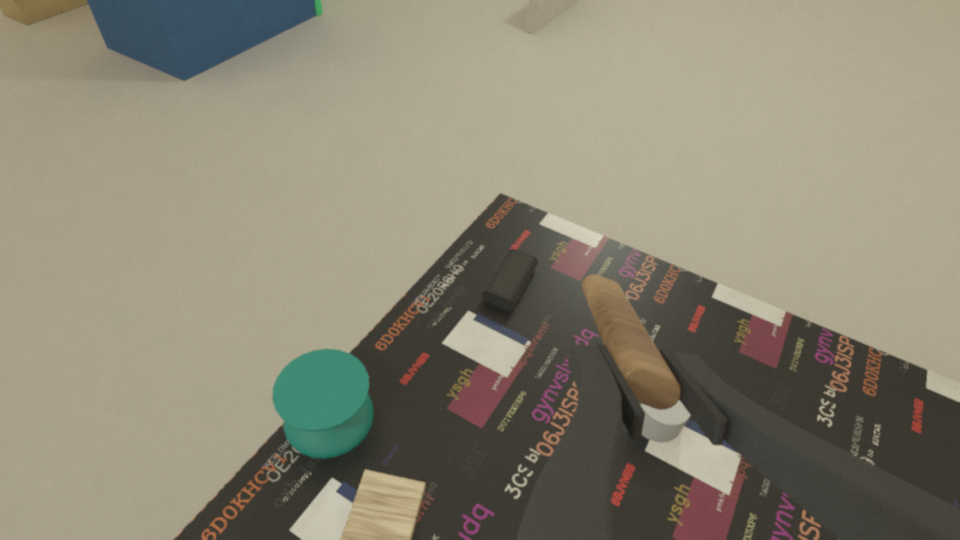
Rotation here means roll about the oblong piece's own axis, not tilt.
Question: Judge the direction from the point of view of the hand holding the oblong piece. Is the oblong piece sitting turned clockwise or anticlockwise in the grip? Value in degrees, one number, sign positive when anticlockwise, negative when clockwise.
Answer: -15
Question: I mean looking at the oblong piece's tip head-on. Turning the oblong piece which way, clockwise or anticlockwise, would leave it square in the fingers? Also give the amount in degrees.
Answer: Clockwise, 15 deg
